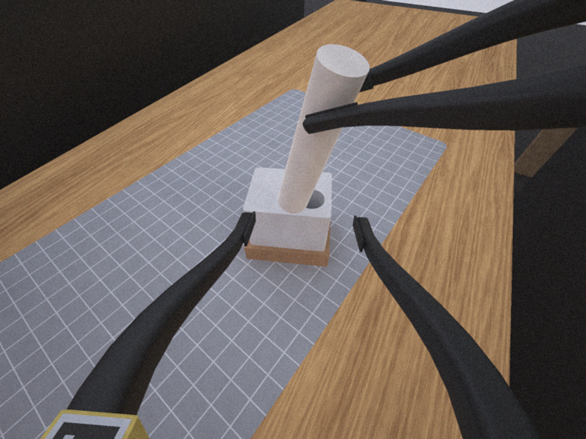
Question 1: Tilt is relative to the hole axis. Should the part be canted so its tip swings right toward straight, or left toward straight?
Right
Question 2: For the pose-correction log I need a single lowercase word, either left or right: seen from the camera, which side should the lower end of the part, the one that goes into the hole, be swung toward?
right
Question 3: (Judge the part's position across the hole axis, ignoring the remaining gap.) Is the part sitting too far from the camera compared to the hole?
No
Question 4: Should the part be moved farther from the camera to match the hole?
Yes
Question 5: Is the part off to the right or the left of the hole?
It's off to the left.
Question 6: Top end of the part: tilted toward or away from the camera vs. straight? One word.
toward
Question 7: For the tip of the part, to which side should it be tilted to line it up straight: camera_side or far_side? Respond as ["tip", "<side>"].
["tip", "camera_side"]
